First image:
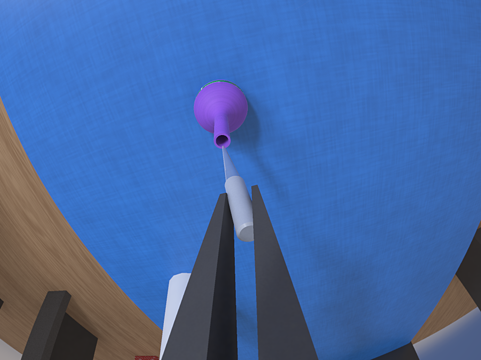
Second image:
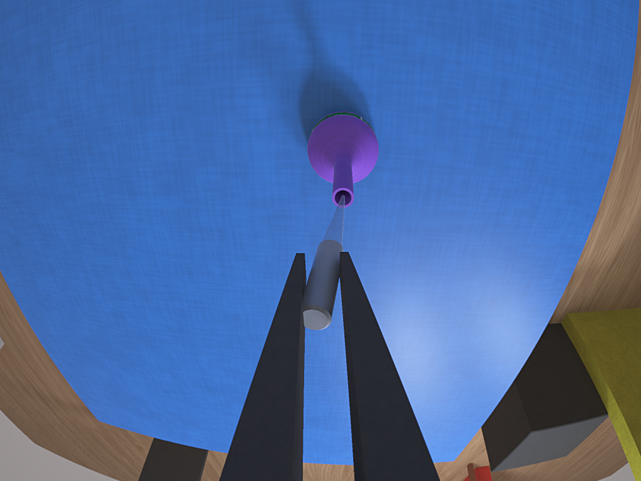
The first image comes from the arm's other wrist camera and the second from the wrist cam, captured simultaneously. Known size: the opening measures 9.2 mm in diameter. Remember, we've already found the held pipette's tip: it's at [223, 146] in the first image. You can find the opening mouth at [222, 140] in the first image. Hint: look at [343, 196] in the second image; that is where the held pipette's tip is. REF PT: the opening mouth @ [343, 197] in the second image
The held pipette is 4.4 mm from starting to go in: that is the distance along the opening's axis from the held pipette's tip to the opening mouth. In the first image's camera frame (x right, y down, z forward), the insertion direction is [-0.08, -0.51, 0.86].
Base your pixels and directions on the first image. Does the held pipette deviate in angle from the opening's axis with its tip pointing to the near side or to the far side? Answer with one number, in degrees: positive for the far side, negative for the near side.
1

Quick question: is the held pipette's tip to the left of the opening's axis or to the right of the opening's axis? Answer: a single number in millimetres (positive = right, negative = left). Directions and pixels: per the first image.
1

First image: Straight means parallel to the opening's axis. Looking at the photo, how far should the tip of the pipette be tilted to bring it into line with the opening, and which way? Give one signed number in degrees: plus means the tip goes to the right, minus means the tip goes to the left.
5°

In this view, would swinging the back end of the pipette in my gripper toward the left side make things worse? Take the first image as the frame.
No

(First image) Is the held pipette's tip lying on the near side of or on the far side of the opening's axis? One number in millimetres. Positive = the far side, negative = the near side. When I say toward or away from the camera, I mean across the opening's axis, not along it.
3

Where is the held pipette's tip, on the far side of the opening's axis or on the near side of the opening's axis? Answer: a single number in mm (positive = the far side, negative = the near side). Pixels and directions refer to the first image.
3
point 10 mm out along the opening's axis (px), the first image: [222, 146]
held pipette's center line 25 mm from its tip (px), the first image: [227, 161]
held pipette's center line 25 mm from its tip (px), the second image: [338, 218]
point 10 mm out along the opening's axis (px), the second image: [343, 205]
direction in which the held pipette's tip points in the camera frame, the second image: [0.15, -0.51, 0.84]
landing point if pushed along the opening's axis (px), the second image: [343, 193]
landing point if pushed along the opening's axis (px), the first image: [223, 144]

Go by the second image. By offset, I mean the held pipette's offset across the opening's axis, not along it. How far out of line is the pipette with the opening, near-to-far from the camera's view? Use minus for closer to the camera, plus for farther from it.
-3 mm

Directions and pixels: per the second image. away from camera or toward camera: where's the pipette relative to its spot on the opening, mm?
toward camera, 3 mm
